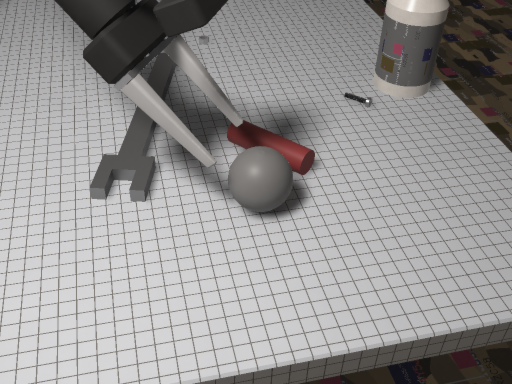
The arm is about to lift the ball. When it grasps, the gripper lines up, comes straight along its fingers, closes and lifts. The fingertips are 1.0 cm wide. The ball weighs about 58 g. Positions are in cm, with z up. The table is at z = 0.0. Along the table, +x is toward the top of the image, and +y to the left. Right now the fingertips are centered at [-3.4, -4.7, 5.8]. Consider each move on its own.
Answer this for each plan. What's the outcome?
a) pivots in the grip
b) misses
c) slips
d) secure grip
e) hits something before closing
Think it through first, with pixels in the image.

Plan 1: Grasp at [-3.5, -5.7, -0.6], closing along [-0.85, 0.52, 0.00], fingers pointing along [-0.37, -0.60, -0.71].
Open fingertips: [220, 220] and [256, 183]
Their height above the table: -0.6 cm
Way in: a finger hits the table at [209, 212].
Answer: e

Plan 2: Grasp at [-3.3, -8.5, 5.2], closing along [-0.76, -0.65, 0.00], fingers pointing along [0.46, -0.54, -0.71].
Open fingertips: [248, 134] and [296, 167]
Their height above the table: 5.2 cm
Way in: clear.
The fingers overlap it by 1.3 cm from their tips.
They meet a corner or a slope.
That's too steep for friction to hold.
Answer: c

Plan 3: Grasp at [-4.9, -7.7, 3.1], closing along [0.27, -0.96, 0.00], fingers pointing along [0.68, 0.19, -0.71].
Open fingertips: [226, 184] and [295, 174]
Their height above the table: 3.1 cm
Way in: clear.
The fingers overlap it by 2.3 cm from their tips.
Width at the pads: 5.5 cm
Once gripped, the pads press on it about 15° from head-on.
Weight: about 58 g
Center of mass: [260, 179]
The pads can hold that.
Answer: d
